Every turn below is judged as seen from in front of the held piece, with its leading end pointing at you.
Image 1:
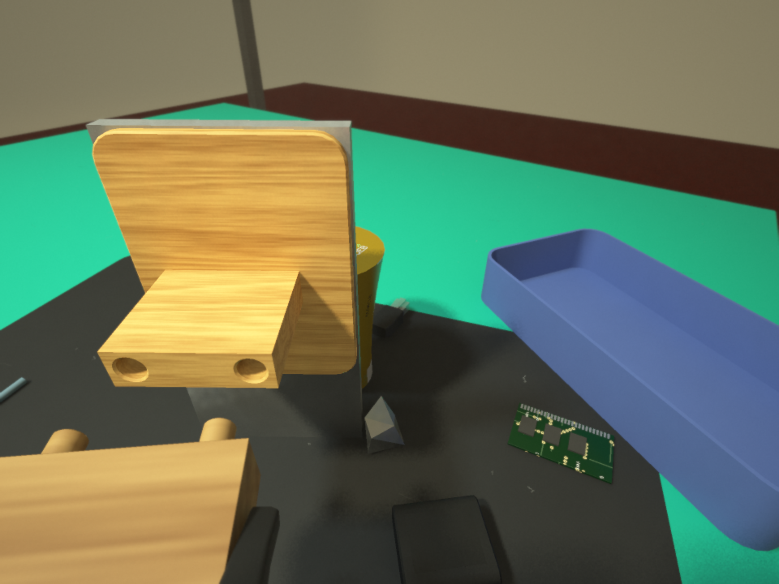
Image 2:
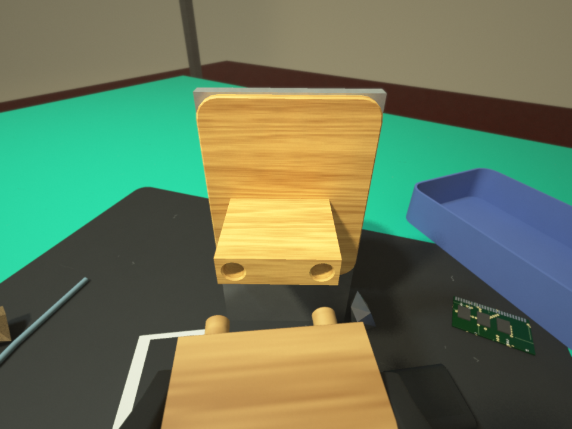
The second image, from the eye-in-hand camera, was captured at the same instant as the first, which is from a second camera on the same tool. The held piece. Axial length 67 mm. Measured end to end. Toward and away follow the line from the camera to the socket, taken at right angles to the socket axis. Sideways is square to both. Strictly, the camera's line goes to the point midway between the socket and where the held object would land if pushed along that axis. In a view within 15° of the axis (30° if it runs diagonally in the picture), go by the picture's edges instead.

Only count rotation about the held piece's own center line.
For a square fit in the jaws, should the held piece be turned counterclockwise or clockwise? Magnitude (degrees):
Clockwise, 0.2 degrees
